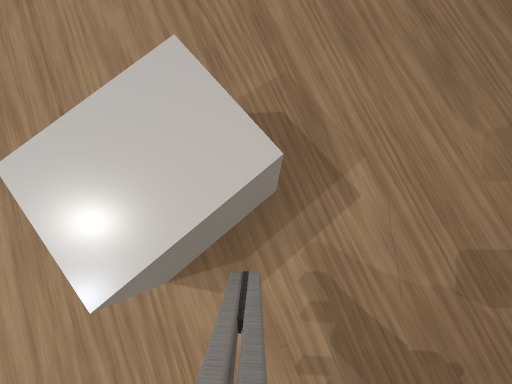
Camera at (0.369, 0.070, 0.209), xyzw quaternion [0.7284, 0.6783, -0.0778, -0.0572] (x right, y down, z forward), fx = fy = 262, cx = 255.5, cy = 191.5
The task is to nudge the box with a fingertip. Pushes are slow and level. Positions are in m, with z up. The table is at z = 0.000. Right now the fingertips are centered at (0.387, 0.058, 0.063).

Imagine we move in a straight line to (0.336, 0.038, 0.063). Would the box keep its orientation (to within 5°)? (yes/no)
no
